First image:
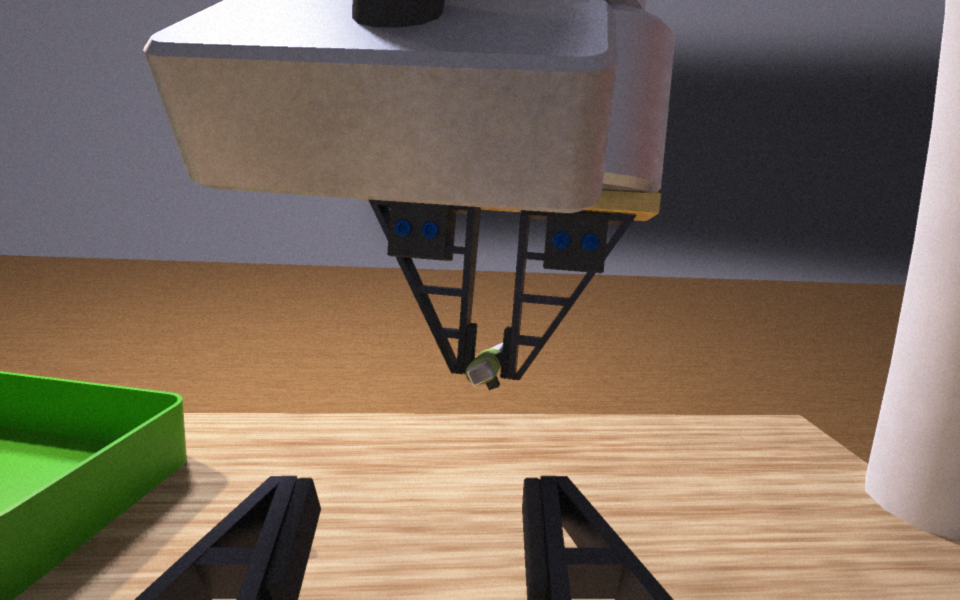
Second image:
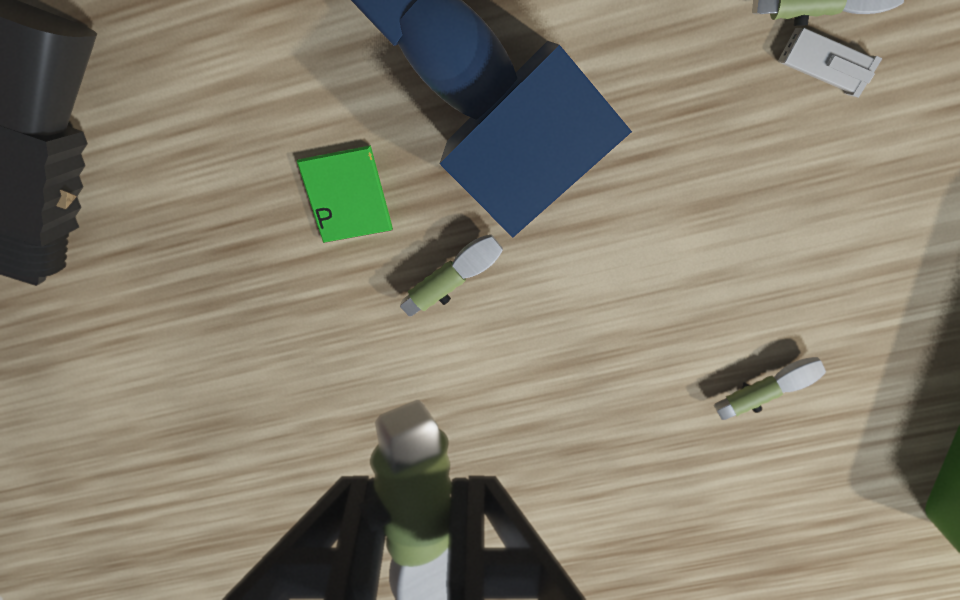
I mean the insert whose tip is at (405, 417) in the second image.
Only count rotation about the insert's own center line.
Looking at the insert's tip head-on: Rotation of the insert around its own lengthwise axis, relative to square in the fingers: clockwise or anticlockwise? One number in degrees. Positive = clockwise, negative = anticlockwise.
-30

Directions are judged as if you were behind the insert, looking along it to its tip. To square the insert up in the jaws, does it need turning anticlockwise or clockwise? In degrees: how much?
30 degrees anticlockwise
